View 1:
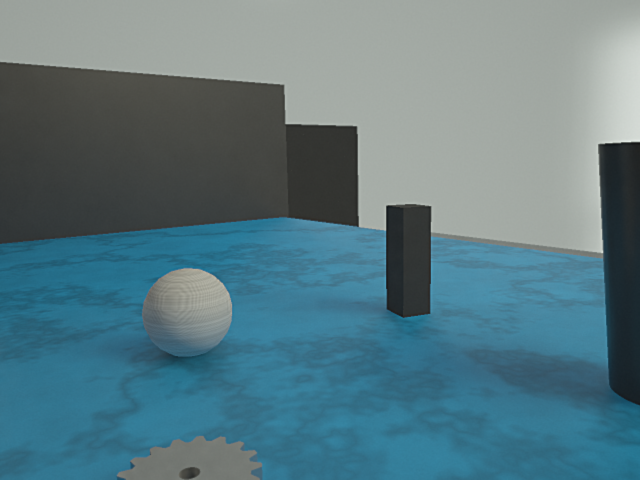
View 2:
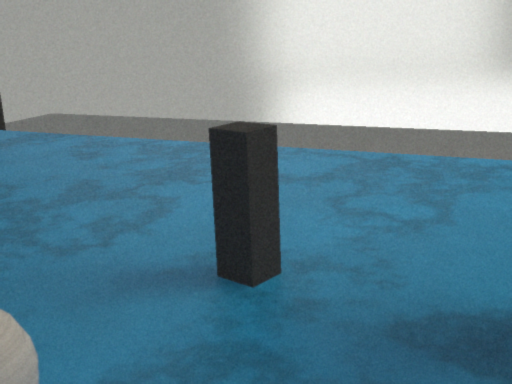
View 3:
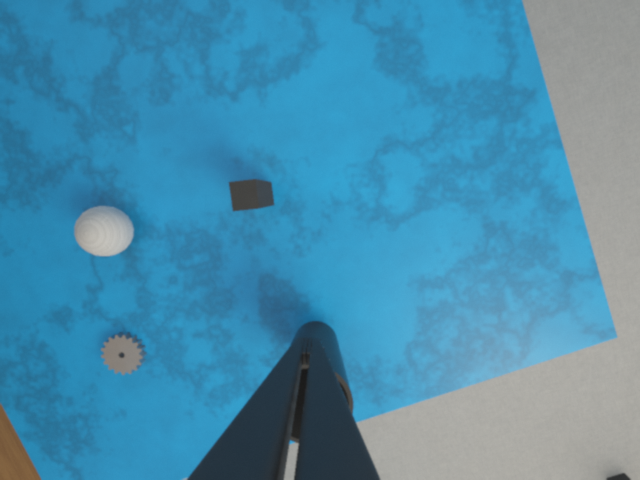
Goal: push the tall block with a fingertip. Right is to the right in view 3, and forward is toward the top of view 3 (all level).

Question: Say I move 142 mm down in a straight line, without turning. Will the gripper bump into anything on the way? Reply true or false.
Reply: false
